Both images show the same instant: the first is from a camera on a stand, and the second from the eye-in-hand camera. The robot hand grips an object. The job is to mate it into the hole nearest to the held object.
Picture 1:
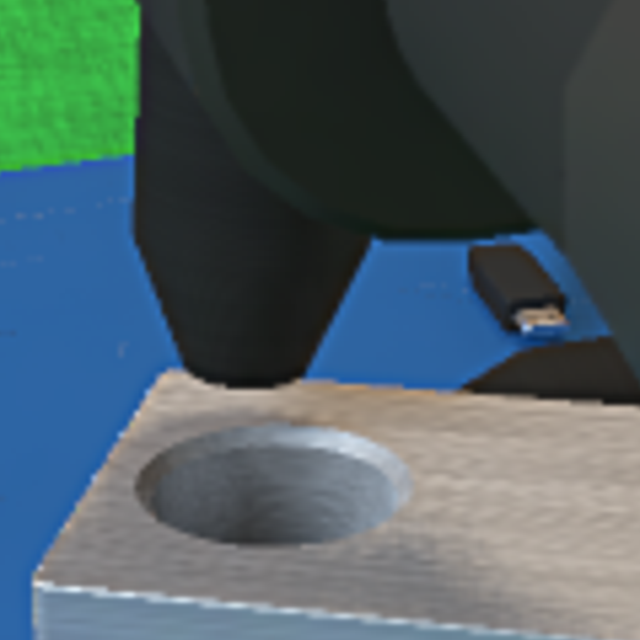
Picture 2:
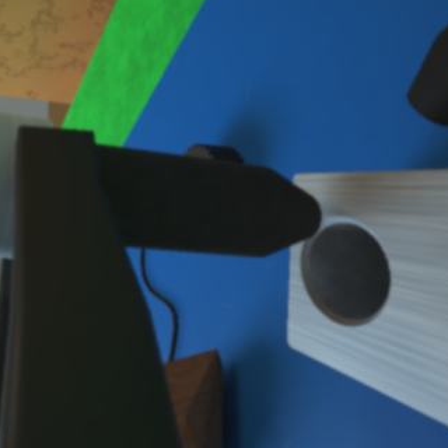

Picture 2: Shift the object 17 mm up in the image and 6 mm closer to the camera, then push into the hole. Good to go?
No. That move goes the wrong way. Tilt the object's back end 4 deg farther from the camera, pivoting on its tip. Move the object 17 mm down in the image and 6 mm closer to the camera. Then slide it straight in.

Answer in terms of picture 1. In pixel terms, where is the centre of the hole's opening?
(274, 483)

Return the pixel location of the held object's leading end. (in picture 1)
(245, 365)

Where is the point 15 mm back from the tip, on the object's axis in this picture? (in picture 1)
(250, 260)

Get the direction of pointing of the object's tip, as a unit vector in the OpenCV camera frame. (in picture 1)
[-0.03, 0.91, 0.40]

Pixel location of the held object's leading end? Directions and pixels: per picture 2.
(301, 216)

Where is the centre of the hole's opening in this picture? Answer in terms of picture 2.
(340, 269)

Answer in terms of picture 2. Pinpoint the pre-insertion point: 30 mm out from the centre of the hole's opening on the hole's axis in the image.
(260, 265)

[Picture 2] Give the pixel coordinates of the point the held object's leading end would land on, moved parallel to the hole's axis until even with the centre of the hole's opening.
(323, 217)

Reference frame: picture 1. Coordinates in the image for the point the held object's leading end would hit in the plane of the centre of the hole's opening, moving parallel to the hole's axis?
(246, 424)
